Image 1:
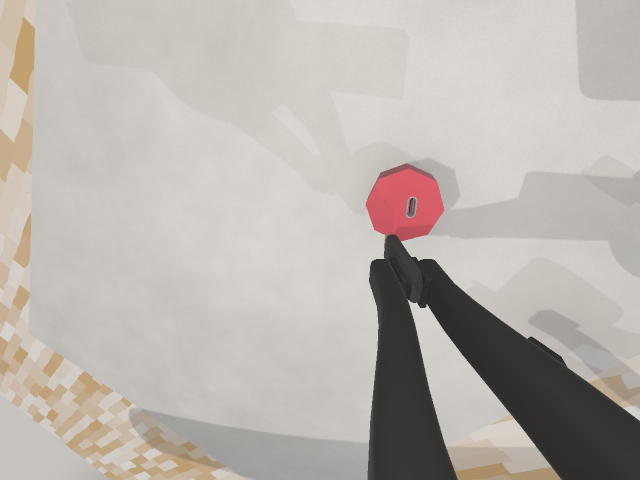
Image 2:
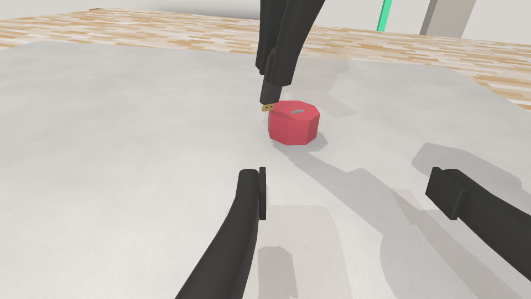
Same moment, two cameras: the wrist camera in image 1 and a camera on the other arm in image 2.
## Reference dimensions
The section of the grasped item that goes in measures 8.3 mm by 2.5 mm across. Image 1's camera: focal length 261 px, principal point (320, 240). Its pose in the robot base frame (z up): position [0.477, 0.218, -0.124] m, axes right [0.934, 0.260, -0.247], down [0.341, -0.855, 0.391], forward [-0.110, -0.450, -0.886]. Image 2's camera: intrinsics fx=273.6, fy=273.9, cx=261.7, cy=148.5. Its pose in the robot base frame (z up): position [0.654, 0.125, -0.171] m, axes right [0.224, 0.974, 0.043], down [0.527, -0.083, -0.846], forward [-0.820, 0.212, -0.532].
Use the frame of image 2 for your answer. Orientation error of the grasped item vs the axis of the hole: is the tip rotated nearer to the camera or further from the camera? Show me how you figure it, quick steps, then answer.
If it were straight, the grasped item would be seen about 66° from end-on
It's seen about 54° from end-on
Its rear end leans 66 - 54 = 12° nearer to the camera, so its tip points further from the camera
Final answer: further
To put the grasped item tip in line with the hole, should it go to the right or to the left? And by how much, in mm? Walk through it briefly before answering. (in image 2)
Tip at (267, 110), hole at (297, 111)
Gap along the axis ≈ 0.4 mm
Pushed straight in, it lands at (267, 110)
Its miss has a component of 29.9 px to the left
Scale that way ≈ 1.51 px/mm
Offset = 29.9 / 1.51 = 19.8 mm
Final answer: right, 19.8 mm
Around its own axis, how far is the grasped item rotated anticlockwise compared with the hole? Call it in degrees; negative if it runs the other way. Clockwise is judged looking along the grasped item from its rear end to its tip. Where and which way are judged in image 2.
-1
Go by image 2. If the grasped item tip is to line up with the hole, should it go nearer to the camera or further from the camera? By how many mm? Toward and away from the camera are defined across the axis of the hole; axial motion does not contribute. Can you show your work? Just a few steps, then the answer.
Image 2: tip at (267, 110), hole at (297, 111)
Image 1: tip at (386, 241), hole at (411, 207)
Let g be the gap along the axis, d the offset away from image 2's camera, and s the offset to the right in image 2
s ≈ -19.7 mm
In image 2 it looks -1.0 mm out along the axis: 0.91 g + 0.4 d + 0.02 s = -1.0
In image 1 it looks 13.2 mm out along the axis: 0.29 g - 0.77 d - 0.57 s = 13.2
Solving: g = 0.4 mm, d = -2.4 mm
Final answer: further, 2.4 mm
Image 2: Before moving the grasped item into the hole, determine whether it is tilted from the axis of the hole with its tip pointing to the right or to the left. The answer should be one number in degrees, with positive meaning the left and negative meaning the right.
8
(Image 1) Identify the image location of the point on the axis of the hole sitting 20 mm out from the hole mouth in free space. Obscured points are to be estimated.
(414, 221)
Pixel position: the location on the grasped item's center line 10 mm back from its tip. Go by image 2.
(270, 97)
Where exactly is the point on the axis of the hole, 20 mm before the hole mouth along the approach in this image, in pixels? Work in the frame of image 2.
(300, 82)
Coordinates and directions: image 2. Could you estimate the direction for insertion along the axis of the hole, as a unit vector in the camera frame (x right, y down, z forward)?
[-0.04, 0.85, 0.53]
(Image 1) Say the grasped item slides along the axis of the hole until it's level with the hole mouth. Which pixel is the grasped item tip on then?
(386, 240)
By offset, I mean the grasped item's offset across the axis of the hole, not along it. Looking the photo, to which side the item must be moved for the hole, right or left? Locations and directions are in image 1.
Right
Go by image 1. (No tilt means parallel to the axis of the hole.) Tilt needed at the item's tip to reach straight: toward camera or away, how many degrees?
Away, 3°
